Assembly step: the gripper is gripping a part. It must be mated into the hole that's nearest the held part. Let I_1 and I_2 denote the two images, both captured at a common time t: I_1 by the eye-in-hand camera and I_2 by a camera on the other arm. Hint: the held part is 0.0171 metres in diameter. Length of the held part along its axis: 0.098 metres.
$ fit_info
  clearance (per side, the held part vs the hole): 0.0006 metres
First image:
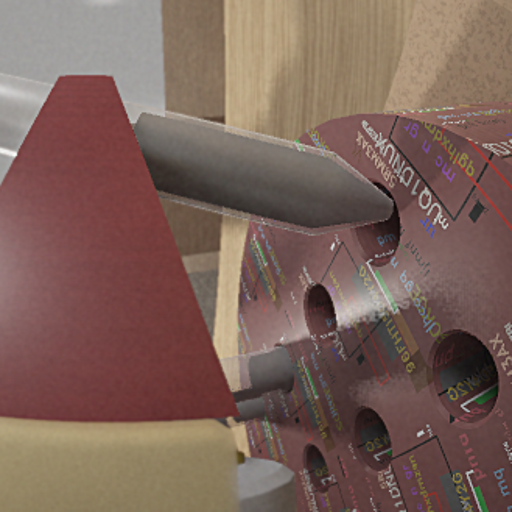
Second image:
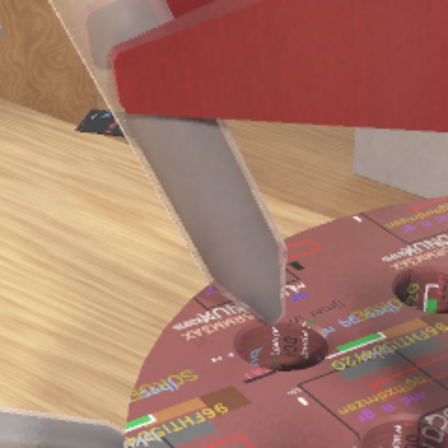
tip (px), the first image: x=388, y=209
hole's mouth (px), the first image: x=372, y=222
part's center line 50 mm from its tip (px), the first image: x=157, y=152
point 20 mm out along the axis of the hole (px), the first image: x=296, y=238
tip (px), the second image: x=274, y=317
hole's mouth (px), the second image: x=283, y=343
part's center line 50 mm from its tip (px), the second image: x=172, y=122
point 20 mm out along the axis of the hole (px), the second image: x=286, y=255
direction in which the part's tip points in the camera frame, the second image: [0.35, 0.65, 0.68]
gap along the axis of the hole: 1.1 mm
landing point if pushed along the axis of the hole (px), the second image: x=274, y=321
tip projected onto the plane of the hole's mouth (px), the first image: x=392, y=208

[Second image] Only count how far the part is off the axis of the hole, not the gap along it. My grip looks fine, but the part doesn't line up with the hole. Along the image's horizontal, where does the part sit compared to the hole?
To the left of it.

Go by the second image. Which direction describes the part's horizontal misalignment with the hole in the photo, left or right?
Left

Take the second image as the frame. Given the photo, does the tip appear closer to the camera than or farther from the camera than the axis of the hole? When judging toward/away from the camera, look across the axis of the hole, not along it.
farther

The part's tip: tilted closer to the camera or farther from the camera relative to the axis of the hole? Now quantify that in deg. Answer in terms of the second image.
farther, 11°

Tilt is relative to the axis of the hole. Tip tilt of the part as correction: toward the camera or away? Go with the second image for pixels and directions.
As correction, the tip should be tilted 11° toward the camera.

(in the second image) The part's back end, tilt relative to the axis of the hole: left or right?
left

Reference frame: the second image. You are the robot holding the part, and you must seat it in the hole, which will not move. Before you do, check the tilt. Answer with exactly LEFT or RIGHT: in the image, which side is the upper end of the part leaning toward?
LEFT
